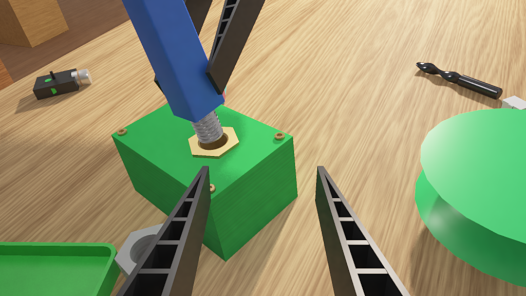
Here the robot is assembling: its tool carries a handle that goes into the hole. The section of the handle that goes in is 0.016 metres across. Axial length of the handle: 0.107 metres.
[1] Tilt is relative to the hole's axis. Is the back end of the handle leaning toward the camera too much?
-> No

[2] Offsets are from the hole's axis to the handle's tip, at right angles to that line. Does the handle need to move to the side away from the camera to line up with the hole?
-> No

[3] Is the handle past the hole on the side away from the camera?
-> Yes
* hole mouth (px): (213, 140)
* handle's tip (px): (211, 135)
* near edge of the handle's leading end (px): (212, 142)
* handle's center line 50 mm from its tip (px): (178, 59)
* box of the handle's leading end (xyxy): [199, 128, 222, 143]
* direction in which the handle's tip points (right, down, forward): [0.27, 0.77, 0.58]
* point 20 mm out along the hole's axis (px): (206, 111)
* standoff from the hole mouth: 1.3 mm
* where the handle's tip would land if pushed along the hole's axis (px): (211, 137)
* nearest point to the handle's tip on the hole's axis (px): (212, 138)
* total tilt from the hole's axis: 9°
